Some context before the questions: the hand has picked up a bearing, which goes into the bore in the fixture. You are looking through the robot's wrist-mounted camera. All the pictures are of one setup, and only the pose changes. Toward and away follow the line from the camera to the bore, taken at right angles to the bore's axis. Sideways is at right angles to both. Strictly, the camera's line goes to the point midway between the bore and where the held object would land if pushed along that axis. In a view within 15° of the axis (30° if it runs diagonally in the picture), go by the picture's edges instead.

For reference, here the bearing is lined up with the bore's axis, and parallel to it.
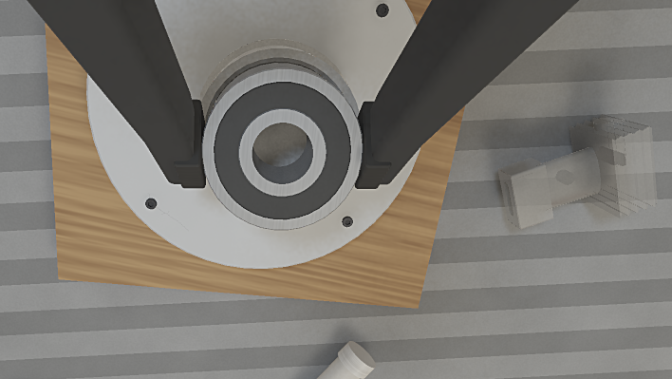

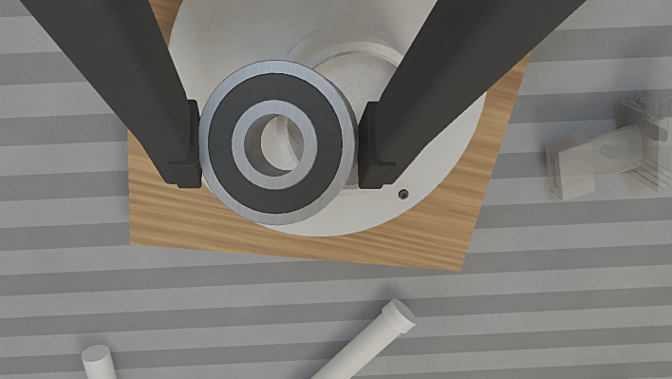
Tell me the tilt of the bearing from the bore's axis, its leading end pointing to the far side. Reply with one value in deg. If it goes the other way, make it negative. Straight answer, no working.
19.2

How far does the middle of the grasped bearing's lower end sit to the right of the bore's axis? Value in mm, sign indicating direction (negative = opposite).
-21
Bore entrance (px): [353, 124]
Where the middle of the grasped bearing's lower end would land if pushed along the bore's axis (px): [284, 126]
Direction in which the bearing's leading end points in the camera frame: [0.19, -0.26, 0.95]

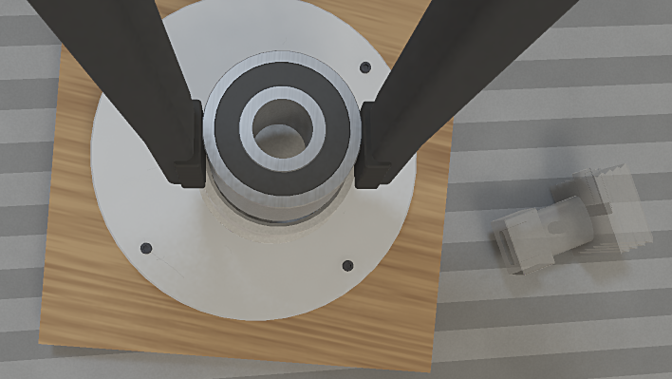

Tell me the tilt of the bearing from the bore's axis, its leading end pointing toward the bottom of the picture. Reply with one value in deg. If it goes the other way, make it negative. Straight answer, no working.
4.8

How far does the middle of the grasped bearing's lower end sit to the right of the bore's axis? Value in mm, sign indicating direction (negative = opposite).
0
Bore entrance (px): [277, 153]
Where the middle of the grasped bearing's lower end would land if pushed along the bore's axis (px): [277, 153]
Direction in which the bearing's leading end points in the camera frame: [-0.04, 0.06, 1.00]

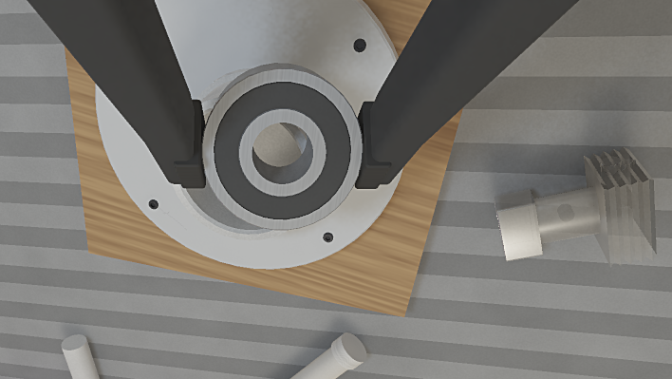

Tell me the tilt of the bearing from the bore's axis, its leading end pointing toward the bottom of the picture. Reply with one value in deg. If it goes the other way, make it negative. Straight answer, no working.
9.8

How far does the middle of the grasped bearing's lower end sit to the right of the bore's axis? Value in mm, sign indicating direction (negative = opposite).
15
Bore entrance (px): [240, 173]
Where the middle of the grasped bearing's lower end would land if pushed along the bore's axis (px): [284, 131]
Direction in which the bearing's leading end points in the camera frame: [-0.03, -0.41, 0.91]

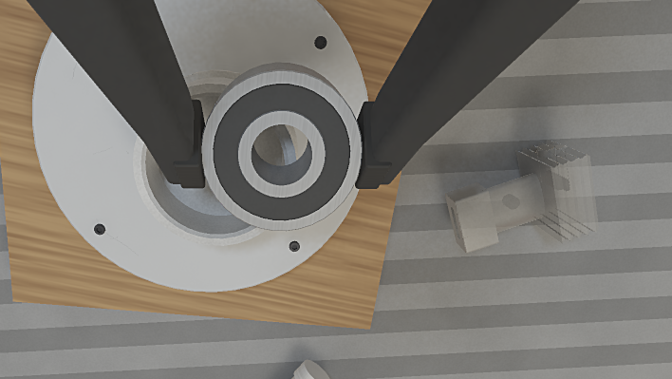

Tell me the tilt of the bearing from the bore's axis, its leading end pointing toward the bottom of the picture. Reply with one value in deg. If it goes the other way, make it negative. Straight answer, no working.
-1.6

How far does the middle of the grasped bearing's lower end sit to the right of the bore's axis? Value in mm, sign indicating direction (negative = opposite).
20
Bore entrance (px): [215, 169]
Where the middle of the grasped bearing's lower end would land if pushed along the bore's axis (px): [280, 137]
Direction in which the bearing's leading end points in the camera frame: [-0.01, -0.43, 0.90]

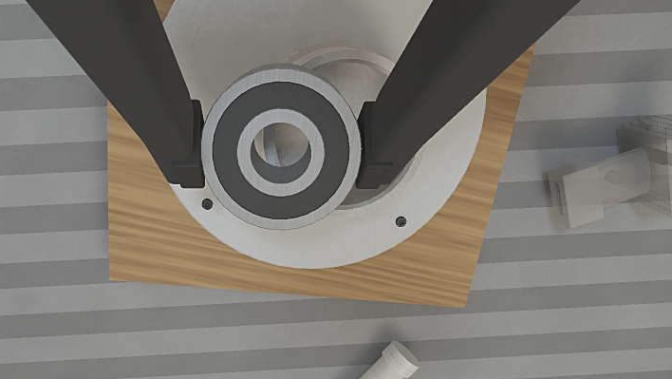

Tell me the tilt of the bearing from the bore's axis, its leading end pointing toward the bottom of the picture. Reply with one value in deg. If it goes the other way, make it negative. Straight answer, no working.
0.1

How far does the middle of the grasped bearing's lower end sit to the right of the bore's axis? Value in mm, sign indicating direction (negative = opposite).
-20
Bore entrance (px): [345, 138]
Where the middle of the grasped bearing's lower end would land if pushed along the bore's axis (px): [280, 137]
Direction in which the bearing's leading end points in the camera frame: [0.02, -0.40, 0.91]

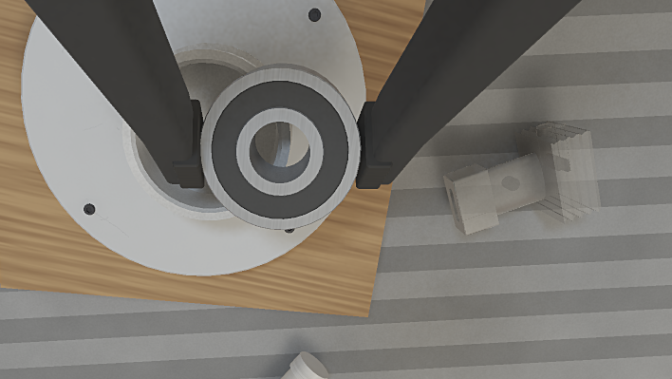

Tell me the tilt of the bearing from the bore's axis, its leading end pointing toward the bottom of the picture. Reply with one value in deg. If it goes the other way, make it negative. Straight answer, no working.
-1.4

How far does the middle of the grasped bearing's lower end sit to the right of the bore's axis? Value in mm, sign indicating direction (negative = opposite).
23
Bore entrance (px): [206, 139]
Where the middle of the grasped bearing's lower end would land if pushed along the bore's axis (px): [282, 138]
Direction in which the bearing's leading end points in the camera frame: [0.05, -0.39, 0.92]

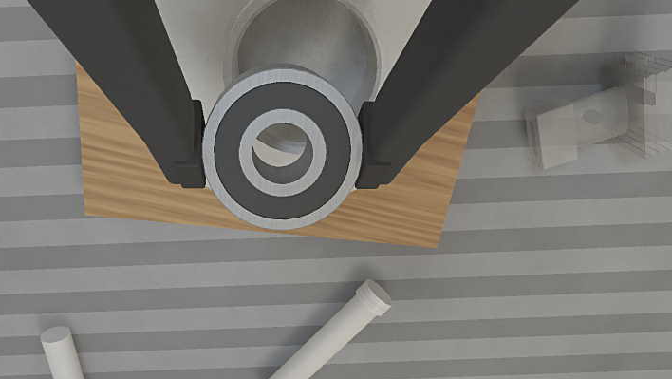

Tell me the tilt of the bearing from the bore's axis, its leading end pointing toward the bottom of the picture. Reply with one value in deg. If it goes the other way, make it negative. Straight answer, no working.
5.8

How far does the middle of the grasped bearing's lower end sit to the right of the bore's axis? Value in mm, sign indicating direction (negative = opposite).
-8
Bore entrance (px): [306, 73]
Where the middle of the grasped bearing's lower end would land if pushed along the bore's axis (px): [278, 128]
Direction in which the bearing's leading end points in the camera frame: [-0.03, -0.41, 0.91]
